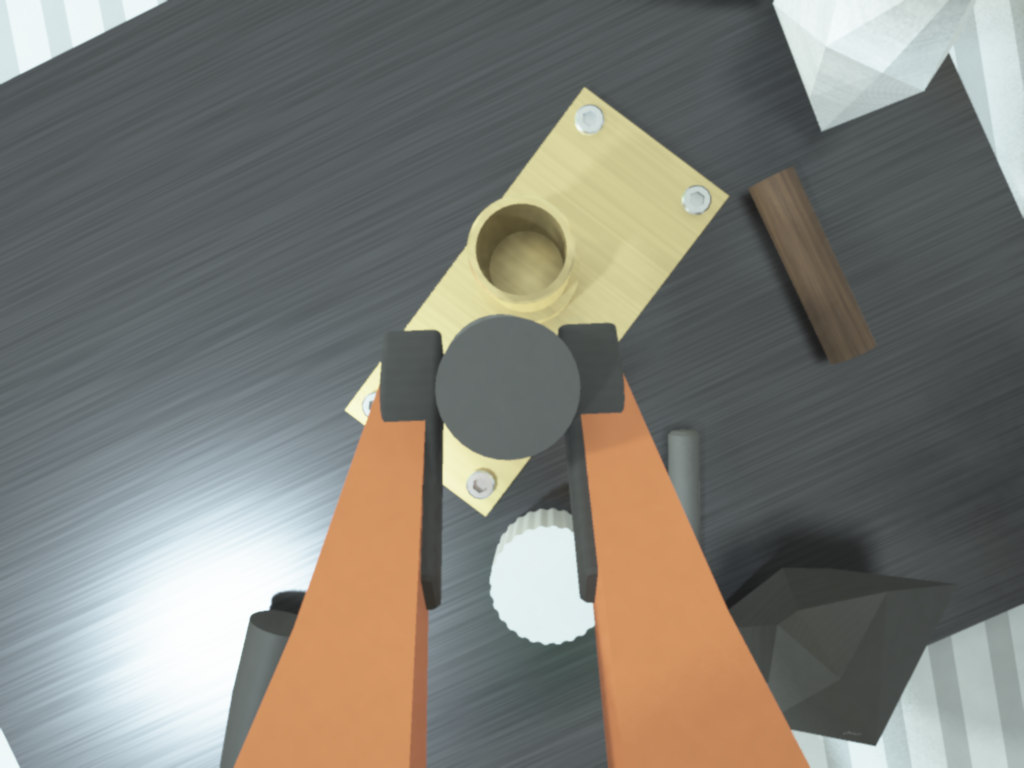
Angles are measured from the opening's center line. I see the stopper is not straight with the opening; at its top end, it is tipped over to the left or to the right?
It is tipped to the right.
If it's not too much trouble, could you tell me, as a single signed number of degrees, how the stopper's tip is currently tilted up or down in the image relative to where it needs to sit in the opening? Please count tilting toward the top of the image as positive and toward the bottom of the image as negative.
+4°
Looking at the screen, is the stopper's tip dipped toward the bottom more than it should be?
No
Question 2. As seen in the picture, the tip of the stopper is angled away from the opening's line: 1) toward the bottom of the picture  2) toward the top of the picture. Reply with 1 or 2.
2
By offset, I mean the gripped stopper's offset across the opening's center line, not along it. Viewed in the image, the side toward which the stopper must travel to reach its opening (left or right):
Right
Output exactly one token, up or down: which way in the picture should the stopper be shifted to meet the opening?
up
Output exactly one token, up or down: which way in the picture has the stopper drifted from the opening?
down
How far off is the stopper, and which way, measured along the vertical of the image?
17.5 mm toward the bottom
